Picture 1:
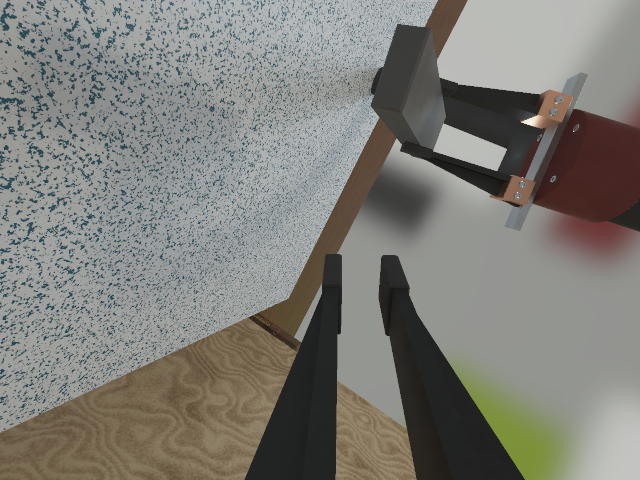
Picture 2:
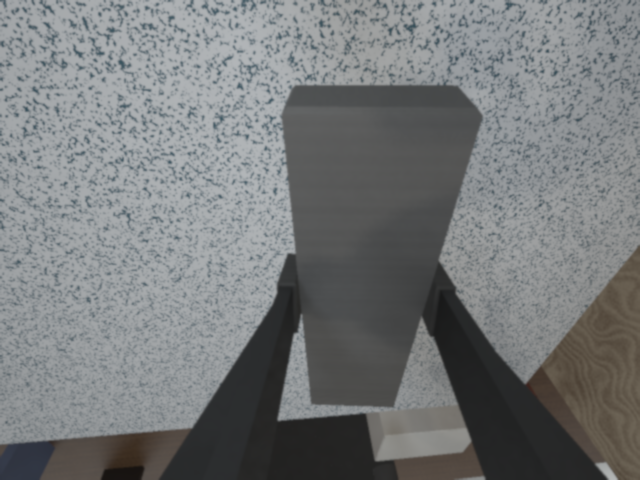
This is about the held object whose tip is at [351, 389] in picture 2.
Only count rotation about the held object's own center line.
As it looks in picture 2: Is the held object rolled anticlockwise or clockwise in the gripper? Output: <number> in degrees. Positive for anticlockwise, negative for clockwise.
0

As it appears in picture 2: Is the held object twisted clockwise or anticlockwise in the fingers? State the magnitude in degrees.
0 degrees
